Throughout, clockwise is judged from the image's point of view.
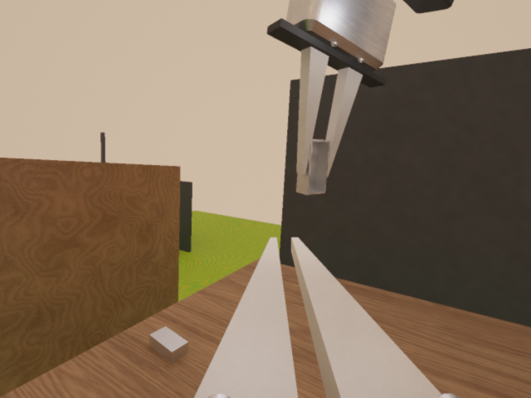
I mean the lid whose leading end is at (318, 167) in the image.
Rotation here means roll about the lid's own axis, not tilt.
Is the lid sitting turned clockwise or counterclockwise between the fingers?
Counterclockwise
